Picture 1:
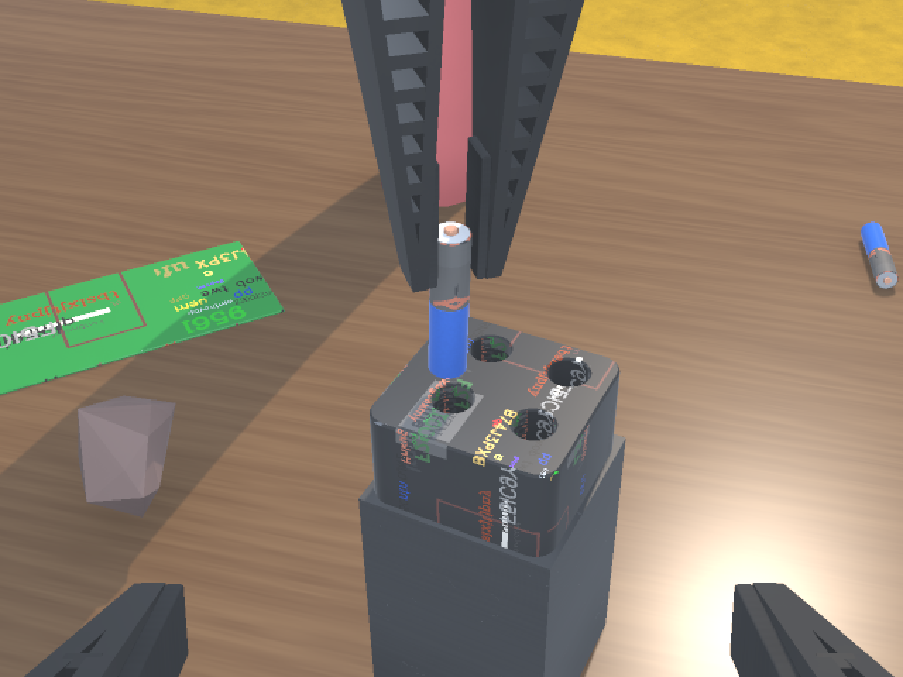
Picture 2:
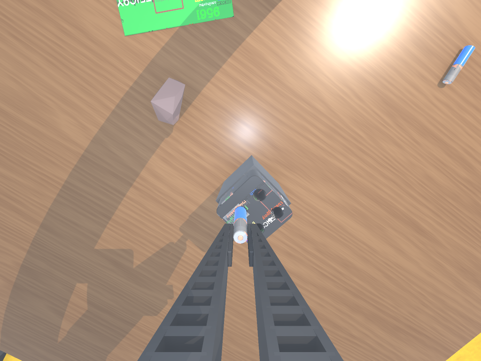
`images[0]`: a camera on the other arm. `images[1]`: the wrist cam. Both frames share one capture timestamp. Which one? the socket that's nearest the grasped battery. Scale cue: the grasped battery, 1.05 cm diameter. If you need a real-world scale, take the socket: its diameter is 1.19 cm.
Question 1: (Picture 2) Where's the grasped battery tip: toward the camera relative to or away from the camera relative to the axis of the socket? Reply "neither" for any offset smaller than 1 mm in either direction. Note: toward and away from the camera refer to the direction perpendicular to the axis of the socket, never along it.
toward

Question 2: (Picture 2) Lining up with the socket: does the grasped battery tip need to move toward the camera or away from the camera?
away

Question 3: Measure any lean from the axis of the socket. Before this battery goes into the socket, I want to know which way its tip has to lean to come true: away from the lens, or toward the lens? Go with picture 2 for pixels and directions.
Away from the lens
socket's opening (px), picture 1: (452, 397)
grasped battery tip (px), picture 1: (447, 367)
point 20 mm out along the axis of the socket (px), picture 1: (451, 340)
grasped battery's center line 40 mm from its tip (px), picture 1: (450, 245)
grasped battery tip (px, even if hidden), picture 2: (240, 211)
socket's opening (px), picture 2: (240, 212)
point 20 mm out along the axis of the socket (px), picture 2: (240, 221)
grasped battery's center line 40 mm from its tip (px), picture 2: (240, 234)
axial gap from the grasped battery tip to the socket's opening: 8 mm
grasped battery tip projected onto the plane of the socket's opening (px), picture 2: (240, 208)
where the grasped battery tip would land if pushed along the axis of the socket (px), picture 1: (447, 389)
